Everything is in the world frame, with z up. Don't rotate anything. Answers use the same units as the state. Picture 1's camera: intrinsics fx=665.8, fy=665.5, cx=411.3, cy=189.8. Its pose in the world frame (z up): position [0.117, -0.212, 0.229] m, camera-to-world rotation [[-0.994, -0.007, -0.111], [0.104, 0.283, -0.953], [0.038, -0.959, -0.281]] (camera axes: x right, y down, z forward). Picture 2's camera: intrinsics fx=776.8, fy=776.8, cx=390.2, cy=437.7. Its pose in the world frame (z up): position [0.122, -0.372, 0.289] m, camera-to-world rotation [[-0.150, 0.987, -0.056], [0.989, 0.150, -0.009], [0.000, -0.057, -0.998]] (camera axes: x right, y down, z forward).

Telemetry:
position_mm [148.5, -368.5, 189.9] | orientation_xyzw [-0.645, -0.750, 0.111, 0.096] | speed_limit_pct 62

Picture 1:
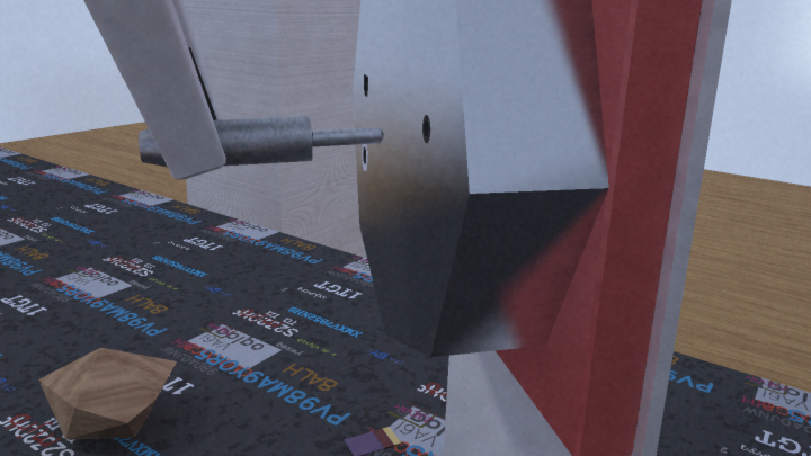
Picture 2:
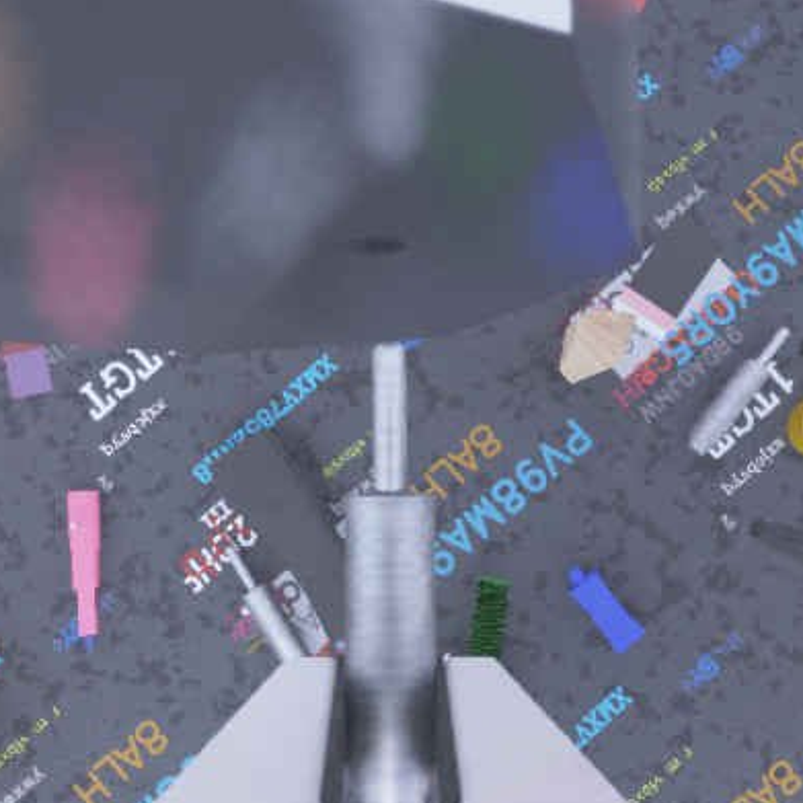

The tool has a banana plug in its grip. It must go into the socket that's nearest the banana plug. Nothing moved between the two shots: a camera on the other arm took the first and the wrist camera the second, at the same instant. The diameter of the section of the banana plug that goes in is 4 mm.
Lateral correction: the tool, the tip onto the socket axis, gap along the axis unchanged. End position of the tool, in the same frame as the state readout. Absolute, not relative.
[148.7, -370.1, 191.0]
